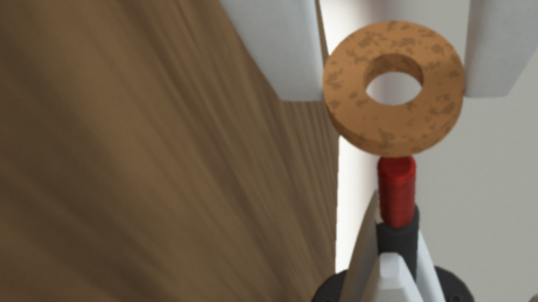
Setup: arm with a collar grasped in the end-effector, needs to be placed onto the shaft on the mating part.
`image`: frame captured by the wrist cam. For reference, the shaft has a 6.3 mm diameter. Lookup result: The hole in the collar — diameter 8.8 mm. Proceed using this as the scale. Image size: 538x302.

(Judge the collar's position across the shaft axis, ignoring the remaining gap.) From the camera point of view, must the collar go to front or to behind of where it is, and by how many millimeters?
To front, 6 mm
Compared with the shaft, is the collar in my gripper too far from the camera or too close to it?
It's too far from the camera.
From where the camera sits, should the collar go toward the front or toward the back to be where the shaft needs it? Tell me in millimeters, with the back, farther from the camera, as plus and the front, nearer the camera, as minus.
-6 mm
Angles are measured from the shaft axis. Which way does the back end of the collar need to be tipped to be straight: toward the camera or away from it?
The back end needs to be tipped away from the camera.
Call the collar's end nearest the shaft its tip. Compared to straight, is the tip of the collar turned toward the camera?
No
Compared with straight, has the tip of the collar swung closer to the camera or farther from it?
farther
